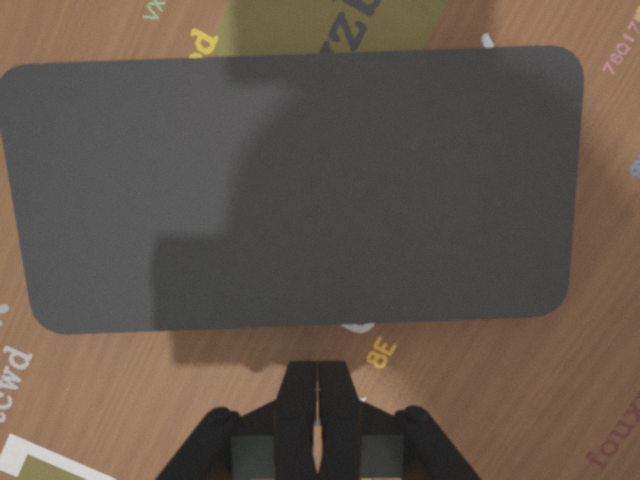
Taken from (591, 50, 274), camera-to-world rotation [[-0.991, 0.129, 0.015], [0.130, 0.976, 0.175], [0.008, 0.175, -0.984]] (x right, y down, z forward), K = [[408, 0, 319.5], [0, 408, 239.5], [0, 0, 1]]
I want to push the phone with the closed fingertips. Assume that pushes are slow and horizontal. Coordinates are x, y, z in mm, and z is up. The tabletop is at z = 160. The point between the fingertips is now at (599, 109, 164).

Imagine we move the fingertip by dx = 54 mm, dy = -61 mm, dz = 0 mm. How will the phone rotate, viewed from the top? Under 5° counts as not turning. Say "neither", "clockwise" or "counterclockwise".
clockwise
